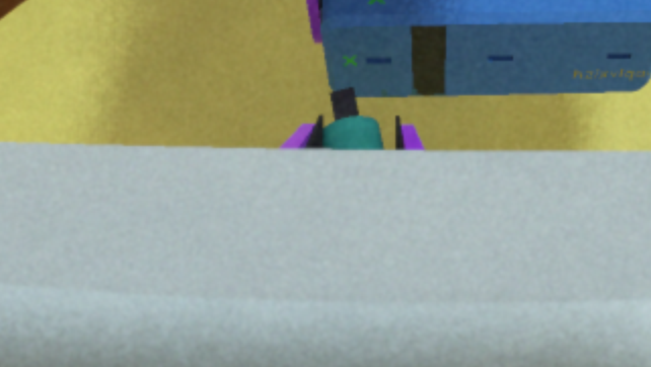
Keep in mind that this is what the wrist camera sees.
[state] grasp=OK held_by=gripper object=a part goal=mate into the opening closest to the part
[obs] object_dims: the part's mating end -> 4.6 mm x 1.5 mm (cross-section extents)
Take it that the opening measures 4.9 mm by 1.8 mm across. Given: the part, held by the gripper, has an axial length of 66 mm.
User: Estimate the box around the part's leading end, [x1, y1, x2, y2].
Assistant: [329, 86, 354, 96]
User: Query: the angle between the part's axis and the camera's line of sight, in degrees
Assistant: 54°
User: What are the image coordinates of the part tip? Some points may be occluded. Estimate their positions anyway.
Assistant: (342, 91)
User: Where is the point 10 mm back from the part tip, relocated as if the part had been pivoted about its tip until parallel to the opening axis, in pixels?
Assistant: (340, 136)
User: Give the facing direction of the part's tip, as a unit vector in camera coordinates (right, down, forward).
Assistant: [-0.16, -0.79, 0.59]
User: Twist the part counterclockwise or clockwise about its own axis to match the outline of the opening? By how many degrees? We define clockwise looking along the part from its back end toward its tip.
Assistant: Unclear from this view: probably between 29° clockwise and 4° counterclockwise. A closer look or another angle would help.
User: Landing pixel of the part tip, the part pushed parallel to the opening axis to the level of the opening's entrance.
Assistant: (343, 61)
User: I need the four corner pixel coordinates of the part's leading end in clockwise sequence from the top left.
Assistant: (329, 92), (353, 86), (354, 90), (331, 96)
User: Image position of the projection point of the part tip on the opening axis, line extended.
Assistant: (378, 91)
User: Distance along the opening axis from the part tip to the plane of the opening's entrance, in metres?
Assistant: 0.0072 m
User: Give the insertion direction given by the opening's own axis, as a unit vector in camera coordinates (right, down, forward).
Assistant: [0.03, -0.81, 0.59]
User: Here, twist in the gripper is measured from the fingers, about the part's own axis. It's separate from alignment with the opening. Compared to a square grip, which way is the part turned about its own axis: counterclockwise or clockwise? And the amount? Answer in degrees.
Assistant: Unclear from this view: probably between 1° counterclockwise and 34° counterclockwise. A closer look or another angle would help.
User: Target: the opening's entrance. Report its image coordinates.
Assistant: (378, 60)
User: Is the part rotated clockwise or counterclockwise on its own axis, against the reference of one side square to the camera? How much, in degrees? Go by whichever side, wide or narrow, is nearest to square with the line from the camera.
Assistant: Can't tell exactly from this view: probably between 3° clockwise and 30° counterclockwise. A closer look or another angle would help.
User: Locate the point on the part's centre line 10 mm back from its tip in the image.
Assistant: (350, 135)
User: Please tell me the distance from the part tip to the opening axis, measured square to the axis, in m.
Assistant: 0.0068 m
